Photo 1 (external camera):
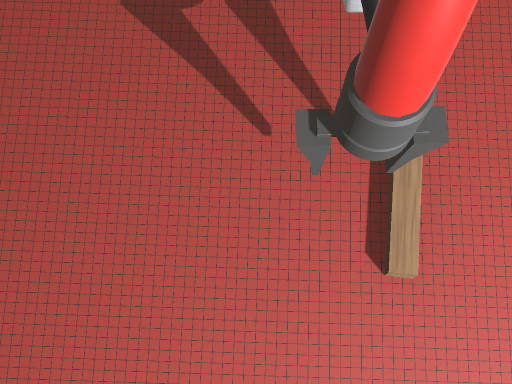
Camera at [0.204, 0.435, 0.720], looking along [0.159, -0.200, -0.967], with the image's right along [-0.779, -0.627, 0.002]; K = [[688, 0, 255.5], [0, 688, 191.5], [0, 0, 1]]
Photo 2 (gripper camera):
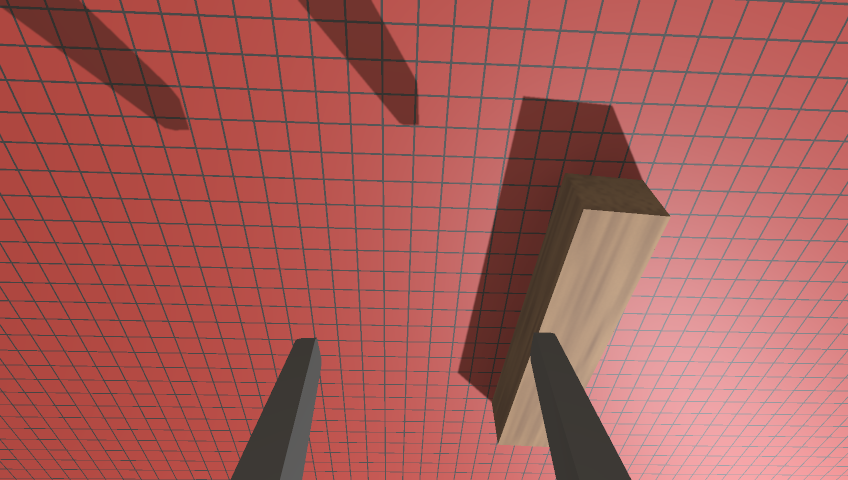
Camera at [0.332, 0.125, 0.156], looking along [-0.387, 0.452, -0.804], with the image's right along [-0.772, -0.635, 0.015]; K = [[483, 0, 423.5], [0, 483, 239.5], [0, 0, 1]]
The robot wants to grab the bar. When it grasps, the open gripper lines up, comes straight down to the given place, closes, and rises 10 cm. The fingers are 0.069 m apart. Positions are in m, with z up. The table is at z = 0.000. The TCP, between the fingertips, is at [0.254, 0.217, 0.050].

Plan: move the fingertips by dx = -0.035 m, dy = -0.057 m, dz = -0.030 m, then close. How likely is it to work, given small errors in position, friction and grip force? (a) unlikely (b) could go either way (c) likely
c

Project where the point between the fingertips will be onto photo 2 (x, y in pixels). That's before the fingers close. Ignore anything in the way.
[606, 235]

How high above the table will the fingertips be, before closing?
0.020 m

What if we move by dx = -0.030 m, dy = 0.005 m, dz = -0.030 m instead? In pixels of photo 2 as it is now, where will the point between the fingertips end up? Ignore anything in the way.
[474, 326]

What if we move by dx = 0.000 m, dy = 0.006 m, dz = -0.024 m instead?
[413, 304]

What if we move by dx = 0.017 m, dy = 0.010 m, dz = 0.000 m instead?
[364, 339]

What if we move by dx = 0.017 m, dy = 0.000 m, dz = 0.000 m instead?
[382, 322]

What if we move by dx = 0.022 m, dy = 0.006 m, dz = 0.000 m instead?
[360, 326]
